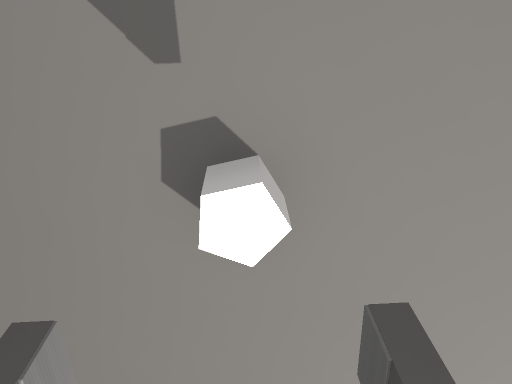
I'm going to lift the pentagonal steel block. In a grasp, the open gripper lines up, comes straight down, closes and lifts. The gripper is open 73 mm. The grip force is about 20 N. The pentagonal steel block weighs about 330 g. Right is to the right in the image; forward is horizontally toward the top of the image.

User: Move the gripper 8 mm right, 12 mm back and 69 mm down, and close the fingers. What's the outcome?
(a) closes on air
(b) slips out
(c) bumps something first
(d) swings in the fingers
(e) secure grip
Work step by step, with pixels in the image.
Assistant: Open fingertips: [160, 245] and [331, 237]
Their height above the table: 43 mm
Way in: clear.
Between the pads: nothing. They close 8 mm short of it.
Answer: a

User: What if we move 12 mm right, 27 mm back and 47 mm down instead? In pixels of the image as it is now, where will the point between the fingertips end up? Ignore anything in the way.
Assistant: [257, 303]

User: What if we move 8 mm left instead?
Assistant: [185, 349]

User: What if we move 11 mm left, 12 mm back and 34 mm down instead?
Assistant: [191, 298]

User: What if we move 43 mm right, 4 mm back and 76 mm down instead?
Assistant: [324, 215]

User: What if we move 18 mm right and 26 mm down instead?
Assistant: [277, 282]
